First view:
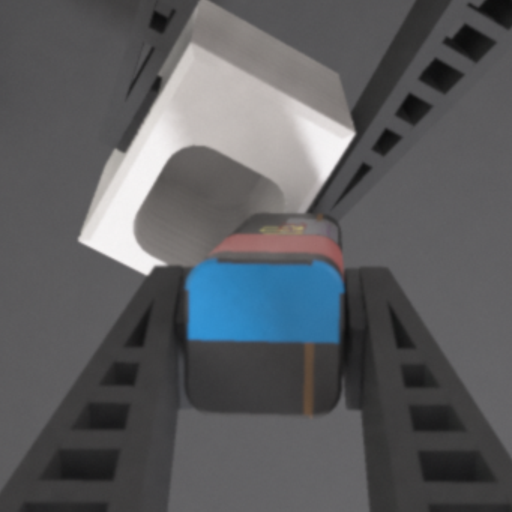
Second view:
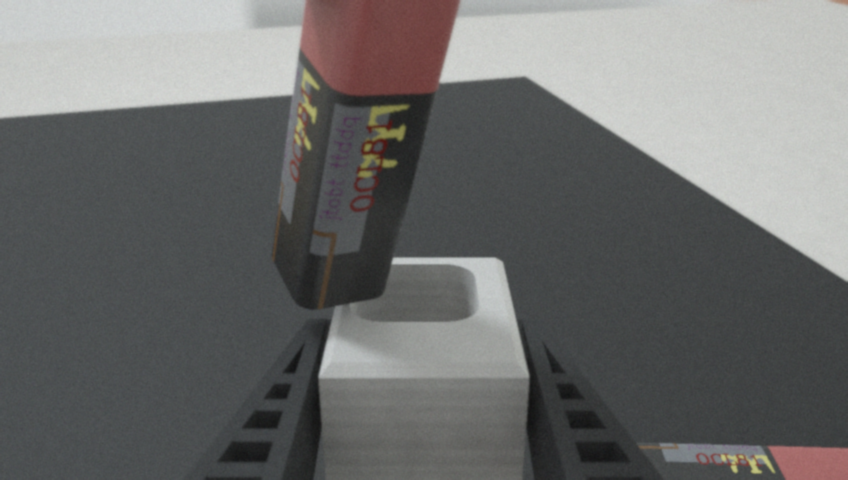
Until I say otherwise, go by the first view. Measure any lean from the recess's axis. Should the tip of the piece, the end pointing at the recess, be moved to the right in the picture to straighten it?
No

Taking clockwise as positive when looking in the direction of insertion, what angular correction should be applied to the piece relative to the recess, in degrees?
30°

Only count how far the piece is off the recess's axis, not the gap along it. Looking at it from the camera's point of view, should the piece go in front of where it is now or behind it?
front

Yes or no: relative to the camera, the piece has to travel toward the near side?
Yes

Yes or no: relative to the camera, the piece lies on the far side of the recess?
Yes

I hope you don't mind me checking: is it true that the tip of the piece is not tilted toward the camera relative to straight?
Yes

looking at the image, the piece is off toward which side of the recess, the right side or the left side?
the right side

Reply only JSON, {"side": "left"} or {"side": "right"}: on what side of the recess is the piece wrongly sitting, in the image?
{"side": "right"}
